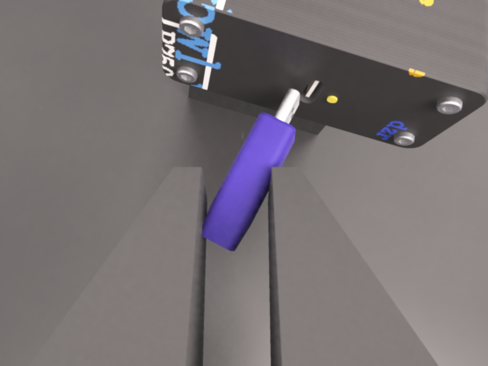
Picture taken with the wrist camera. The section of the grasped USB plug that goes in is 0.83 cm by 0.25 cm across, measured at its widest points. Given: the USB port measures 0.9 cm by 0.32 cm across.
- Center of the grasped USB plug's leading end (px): (294,96)
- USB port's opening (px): (311,92)
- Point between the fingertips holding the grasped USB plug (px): (237,183)
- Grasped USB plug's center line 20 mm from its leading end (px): (248,183)
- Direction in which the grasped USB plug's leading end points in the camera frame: [0.47, -0.88, 0.09]
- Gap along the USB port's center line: 1.0 mm
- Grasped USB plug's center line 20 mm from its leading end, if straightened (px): (274,187)
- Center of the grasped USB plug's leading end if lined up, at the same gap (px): (310,96)
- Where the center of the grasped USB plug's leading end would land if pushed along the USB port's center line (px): (295,91)
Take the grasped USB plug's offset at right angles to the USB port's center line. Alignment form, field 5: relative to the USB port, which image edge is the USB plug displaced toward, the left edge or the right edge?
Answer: Left edge
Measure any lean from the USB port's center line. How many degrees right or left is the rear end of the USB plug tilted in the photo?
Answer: 15.3° left.
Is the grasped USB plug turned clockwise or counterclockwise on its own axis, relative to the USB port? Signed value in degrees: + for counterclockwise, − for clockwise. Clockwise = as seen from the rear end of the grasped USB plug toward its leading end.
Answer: 11.1
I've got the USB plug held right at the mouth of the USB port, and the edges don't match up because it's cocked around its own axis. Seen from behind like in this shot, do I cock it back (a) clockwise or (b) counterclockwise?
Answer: a
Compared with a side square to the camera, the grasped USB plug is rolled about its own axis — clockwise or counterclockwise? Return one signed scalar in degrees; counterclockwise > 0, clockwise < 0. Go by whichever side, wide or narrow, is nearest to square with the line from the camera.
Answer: 7.8
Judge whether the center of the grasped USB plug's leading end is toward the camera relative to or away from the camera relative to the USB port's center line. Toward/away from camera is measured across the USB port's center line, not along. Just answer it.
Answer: Away
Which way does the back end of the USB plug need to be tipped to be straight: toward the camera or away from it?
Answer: The back end needs to be tipped toward the camera.
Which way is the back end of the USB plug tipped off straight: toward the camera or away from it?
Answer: The back end is tipped away from the camera.
